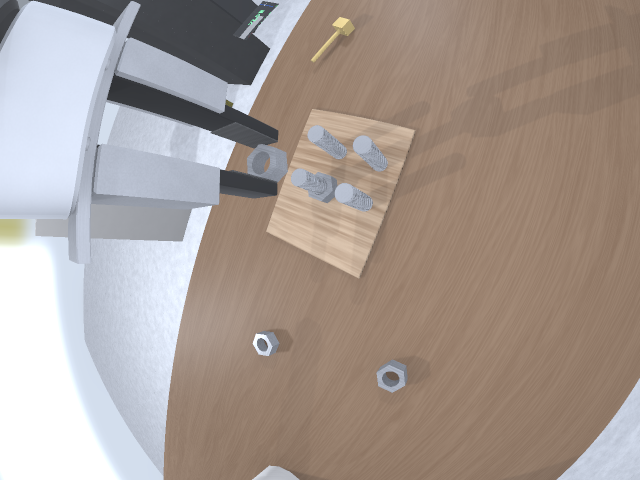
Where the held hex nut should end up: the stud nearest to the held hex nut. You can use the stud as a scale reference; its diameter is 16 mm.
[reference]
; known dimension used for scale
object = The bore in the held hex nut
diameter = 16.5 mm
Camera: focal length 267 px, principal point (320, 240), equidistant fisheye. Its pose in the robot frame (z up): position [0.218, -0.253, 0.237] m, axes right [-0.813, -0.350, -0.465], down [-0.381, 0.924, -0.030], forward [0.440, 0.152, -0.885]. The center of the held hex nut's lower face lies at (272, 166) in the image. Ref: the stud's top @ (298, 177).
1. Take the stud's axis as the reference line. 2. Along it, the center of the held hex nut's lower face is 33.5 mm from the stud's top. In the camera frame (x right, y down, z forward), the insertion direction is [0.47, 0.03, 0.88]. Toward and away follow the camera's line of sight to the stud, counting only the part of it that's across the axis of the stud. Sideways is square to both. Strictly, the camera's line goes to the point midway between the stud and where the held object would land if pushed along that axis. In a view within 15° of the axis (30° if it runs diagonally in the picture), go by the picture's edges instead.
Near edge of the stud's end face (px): (304, 179)
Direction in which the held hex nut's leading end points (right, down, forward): [0.47, -0.02, 0.88]
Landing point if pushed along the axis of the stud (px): (297, 177)
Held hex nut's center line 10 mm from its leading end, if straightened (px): (264, 163)
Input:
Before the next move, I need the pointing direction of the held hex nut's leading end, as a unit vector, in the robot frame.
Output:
[0.02, -0.05, -1.00]
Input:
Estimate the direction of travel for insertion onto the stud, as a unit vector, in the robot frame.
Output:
[0.00, 0.00, -1.00]
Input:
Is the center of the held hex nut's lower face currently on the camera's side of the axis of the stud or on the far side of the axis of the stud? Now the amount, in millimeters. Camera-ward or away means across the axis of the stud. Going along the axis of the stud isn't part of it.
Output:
Far side, 1 mm
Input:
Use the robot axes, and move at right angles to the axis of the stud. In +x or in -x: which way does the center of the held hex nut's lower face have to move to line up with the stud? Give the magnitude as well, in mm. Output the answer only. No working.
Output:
-x, 1 mm
